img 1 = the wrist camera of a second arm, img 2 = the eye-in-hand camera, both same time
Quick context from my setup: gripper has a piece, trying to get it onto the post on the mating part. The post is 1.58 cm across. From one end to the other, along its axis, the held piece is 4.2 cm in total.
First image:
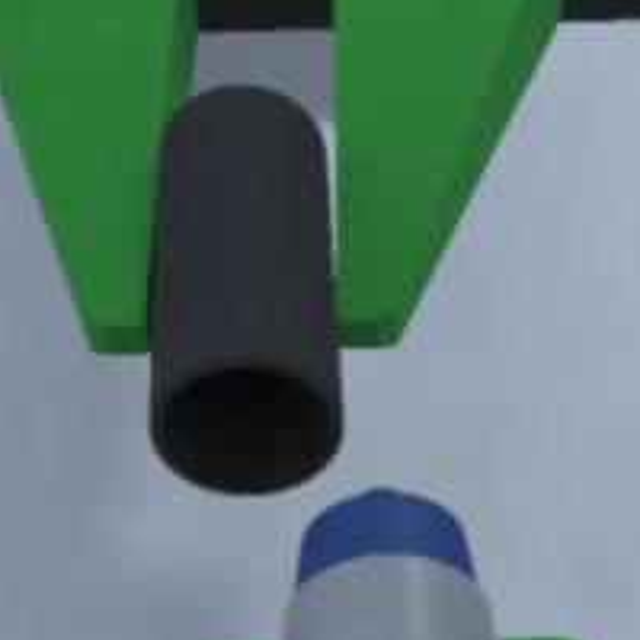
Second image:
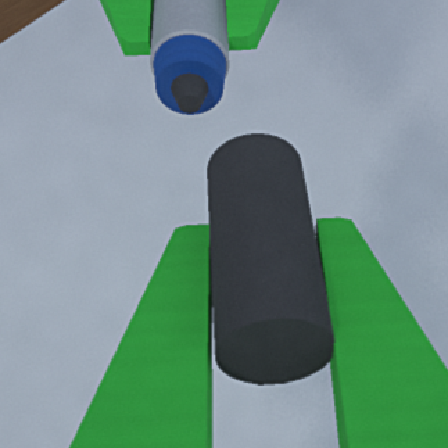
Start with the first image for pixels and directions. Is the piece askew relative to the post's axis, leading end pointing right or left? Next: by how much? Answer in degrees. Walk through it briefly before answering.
Leading end at x=247, y=432
30 mm back along its center line: x=244, y=229
If it were straight, that would be at x=251, y=238
The difference has a component of 7.0 px left
At about 9.39 px/mm, that's 7.0 / 9.39 = 0.7 mm
Its back end leans asin(0.7 / 30) = 1° that way, so its leading end points right
Final answer: right, 1°

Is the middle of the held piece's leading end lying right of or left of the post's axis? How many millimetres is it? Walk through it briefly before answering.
Leading end at x=247, y=432, post at x=381, y=506
Gap along the axis ≈ 15.2 mm
Pushed straight on, it lands at x=244, y=549
Its miss has a component of 137.6 px left
Scale that way ≈ 11.36 px/mm
Offset = 137.6 / 11.36 = 12.1 mm
Final answer: left, 12.1 mm

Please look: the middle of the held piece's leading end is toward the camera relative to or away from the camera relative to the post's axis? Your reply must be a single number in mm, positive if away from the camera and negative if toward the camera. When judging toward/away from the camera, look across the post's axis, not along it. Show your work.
The first image: leading end at x=247, y=432, post at x=381, y=506
The second image: leading end at x=254, y=169, post at x=189, y=104
Let g be the gap along the axis, d the offset away from the first image's camera, and s the offset to the right in the first image
s ≈ -12.1 mm
In the first image it looks 7.7 mm out along the axis: 0.72 g - 0.7 d - 0.04 s = 7.7
In the second image it looks 12.1 mm out along the axis: 0.63 g + 0.77 d + 0.12 s = 12.1
Solving: g = 15.1 mm, d = 5.2 mm
Final answer: 5.2

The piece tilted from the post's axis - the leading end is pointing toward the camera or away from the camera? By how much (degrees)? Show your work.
Leading end at x=247, y=432
30 mm back along its center line: x=244, y=229
If it were straight, that would be at x=251, y=238
The difference has a component of 8.9 px toward the camera
At about 7.95 px/mm, that's 8.9 / 7.95 = 1.1 mm
Its back end leans asin(1.1 / 30) = 2° that way, so its leading end points away from the camera
Final answer: away, 2°
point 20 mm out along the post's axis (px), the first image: x=373, y=354
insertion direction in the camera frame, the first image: [0.03, 0.80, -0.60]
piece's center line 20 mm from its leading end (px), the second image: x=263, y=246
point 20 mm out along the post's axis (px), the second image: x=188, y=173
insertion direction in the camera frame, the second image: [-0.05, -0.76, 0.64]
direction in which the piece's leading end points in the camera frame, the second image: [-0.08, -0.74, 0.67]
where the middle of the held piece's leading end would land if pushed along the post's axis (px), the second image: x=250, y=118
